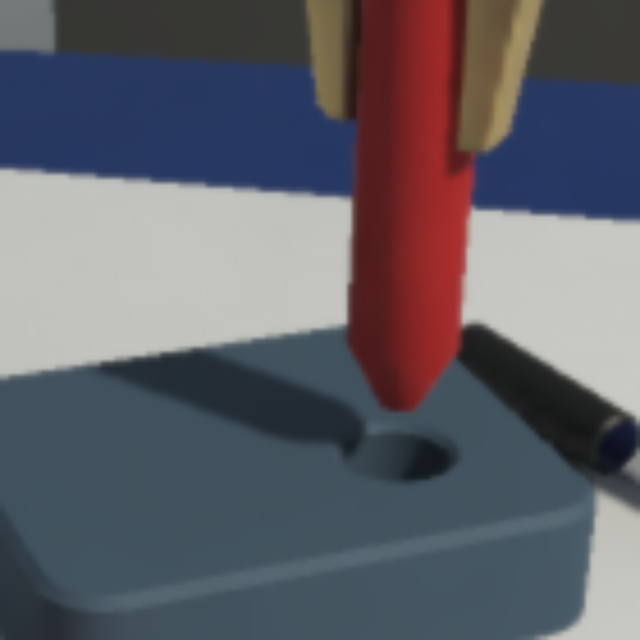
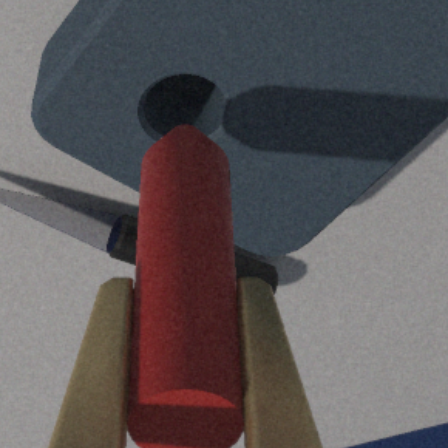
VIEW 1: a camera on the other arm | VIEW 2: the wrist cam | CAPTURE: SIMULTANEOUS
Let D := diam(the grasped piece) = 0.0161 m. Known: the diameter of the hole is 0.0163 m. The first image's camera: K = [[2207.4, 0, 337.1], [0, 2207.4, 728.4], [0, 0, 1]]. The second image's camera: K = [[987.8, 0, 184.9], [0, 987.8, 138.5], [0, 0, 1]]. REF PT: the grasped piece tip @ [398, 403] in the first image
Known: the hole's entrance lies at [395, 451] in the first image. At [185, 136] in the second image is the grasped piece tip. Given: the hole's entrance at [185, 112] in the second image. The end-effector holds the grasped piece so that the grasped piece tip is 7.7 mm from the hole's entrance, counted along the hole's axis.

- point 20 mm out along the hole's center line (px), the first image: [403, 324]
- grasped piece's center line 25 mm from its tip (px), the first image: [409, 238]
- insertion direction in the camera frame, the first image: [-0.04, 0.82, 0.57]
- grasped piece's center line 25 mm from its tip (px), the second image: [185, 226]
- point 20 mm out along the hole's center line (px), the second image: [185, 178]
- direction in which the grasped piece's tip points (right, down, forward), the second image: [0.00, -0.61, 0.79]
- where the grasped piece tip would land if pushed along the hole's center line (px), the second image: [185, 112]
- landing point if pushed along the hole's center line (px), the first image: [395, 451]
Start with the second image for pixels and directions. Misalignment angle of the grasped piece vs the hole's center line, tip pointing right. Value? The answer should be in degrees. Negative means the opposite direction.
0
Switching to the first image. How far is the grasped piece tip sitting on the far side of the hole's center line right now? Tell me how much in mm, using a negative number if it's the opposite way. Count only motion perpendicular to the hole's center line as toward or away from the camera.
0.0
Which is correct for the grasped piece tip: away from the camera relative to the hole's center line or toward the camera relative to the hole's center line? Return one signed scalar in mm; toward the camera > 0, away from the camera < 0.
0.0
